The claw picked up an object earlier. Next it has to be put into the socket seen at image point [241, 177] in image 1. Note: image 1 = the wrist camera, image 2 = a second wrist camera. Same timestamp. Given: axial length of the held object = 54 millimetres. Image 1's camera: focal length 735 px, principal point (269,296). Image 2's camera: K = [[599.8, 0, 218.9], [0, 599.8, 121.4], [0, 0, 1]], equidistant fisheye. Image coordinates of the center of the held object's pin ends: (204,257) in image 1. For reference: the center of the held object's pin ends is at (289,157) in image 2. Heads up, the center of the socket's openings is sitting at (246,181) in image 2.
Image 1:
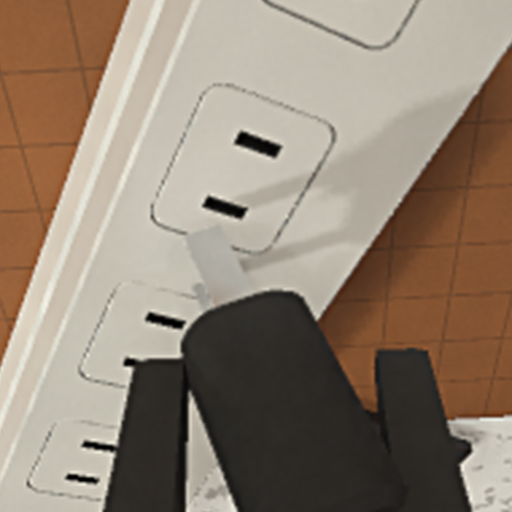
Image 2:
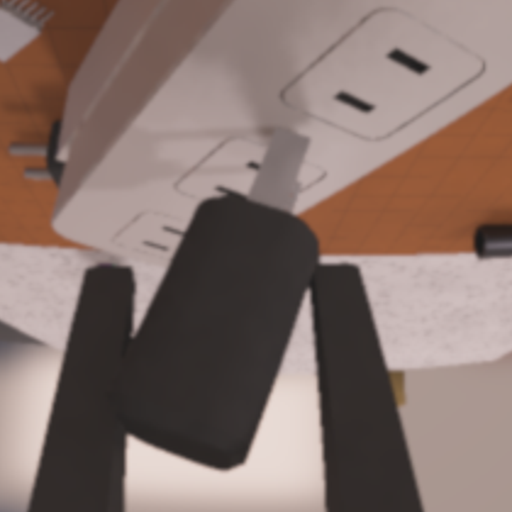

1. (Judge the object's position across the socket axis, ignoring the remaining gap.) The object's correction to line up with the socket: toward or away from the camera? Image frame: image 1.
Toward
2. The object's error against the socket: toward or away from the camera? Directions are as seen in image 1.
Away
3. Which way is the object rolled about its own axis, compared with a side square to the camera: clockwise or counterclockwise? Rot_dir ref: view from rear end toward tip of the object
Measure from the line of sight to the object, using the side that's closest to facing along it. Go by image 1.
Clockwise
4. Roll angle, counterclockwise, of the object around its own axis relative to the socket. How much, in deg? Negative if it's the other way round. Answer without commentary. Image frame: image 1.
30
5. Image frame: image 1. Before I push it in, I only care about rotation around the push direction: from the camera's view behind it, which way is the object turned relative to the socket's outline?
Counterclockwise
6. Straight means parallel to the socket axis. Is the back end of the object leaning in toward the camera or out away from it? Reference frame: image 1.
away
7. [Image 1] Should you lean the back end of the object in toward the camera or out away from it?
toward
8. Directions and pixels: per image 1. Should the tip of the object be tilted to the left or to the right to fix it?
The tip should be tilted to the right.
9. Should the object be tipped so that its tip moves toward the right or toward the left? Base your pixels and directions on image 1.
Its tip should move toward the right.
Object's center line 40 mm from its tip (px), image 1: (298,459)
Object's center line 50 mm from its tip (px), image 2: (183,421)
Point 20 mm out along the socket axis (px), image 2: (237,275)
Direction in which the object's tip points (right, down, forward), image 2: [0.35, -0.69, 0.64]
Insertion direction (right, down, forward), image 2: [0.11, -0.83, 0.55]
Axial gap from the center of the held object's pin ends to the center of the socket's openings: 1.9 mm
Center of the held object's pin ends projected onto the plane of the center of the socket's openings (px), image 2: (290,148)
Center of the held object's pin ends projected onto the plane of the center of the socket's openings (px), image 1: (204,250)
